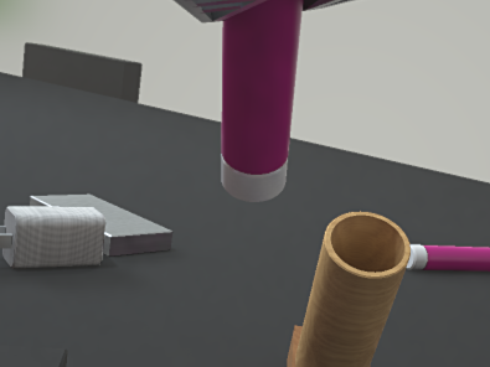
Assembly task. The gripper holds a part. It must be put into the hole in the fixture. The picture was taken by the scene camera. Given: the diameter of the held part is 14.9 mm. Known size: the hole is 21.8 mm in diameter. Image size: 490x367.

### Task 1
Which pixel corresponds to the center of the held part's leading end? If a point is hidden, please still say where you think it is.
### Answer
(253,181)
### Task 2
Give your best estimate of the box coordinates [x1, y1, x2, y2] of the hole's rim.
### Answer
[330, 215, 404, 272]
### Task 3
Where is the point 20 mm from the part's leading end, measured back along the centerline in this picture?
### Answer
(256,116)
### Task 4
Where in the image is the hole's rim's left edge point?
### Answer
(331,234)
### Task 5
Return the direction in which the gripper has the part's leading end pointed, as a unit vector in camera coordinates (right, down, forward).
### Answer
[-0.12, 0.69, 0.71]
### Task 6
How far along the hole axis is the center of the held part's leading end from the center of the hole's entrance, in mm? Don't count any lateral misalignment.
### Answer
33.4 mm
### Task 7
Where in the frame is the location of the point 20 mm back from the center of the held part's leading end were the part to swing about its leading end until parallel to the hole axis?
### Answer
(262,115)
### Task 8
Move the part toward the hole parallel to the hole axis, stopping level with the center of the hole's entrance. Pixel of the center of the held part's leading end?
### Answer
(242,271)
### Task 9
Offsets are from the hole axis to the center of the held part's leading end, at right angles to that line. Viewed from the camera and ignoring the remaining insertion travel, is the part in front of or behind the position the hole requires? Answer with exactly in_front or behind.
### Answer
in_front
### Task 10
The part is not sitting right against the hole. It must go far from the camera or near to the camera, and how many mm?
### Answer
Far from the camera, by 20.2 mm.
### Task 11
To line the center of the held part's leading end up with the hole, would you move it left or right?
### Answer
right
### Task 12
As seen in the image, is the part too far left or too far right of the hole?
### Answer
Too far left
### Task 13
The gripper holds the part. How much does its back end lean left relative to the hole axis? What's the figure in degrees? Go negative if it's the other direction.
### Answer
+3
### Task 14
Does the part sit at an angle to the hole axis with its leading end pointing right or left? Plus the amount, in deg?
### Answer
3 degrees right
